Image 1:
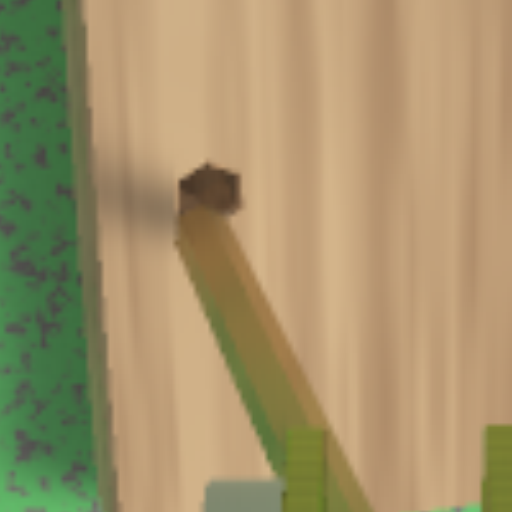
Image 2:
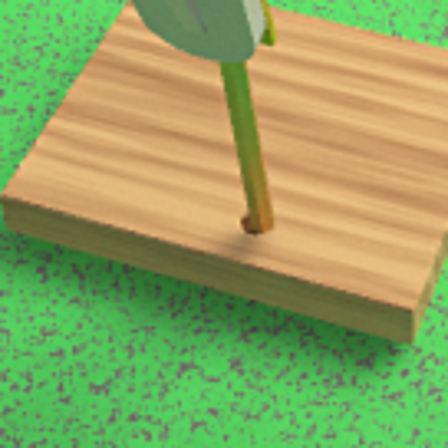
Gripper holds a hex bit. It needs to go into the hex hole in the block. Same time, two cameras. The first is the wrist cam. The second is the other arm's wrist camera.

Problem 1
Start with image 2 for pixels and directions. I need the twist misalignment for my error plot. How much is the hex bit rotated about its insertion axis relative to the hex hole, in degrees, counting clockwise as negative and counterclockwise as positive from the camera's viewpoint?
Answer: -10°
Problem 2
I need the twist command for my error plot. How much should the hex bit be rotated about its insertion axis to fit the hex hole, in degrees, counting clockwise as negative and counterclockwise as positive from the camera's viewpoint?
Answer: 10°
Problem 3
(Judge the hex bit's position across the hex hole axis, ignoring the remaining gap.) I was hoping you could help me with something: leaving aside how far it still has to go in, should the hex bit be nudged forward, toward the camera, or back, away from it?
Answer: back
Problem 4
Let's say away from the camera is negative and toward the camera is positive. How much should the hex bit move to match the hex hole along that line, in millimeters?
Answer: -1.7 mm
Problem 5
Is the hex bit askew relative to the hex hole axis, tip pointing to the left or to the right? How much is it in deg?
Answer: right, 4°
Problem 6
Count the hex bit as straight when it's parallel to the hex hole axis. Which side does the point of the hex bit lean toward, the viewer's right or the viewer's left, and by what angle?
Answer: The viewer's right, 4°
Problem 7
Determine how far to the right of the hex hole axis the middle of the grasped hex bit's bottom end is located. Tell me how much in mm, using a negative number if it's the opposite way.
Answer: 1.5
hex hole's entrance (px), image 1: [208, 195]
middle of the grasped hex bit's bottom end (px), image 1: [200, 230]
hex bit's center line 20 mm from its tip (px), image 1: [256, 350]
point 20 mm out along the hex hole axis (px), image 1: [271, 326]
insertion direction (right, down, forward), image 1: [-0.29, -0.48, 0.83]
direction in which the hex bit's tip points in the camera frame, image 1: [-0.27, -0.43, 0.86]
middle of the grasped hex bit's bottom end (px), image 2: [263, 224]
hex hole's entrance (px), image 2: [253, 222]
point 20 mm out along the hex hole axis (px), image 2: [246, 138]
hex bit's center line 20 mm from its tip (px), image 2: [247, 140]
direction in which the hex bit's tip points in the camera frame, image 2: [0.06, 0.68, 0.73]
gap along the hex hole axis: 1.2 mm
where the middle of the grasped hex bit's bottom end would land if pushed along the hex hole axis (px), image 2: [263, 229]
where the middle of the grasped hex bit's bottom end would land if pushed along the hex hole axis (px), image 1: [197, 223]
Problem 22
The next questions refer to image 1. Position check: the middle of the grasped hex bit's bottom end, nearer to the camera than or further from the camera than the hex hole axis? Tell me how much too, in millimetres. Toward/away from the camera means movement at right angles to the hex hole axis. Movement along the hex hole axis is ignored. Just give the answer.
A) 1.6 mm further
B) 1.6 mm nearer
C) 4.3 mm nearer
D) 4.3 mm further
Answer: A
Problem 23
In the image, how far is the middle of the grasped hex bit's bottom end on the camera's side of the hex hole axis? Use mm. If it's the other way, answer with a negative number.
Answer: -1.6
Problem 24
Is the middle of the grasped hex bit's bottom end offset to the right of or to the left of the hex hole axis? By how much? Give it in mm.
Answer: left, 1.5 mm
